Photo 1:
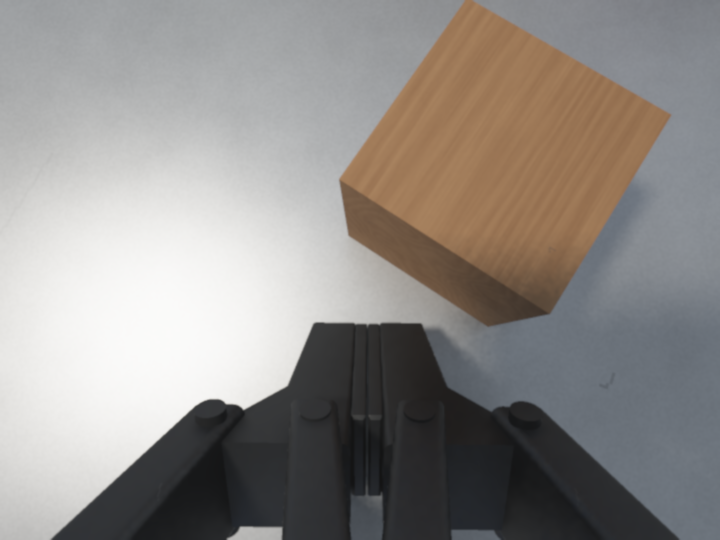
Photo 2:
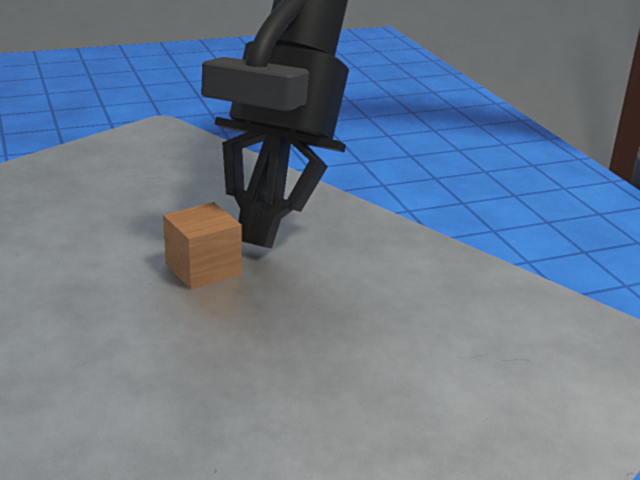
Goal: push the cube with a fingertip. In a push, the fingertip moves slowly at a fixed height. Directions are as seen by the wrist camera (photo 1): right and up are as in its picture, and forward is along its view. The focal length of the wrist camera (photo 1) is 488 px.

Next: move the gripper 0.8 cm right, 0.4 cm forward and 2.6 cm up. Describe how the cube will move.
It slides, and turns clockwise by about 10° (seen from above).

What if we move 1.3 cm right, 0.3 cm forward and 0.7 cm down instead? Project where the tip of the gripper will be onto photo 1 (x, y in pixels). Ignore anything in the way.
(426, 387)
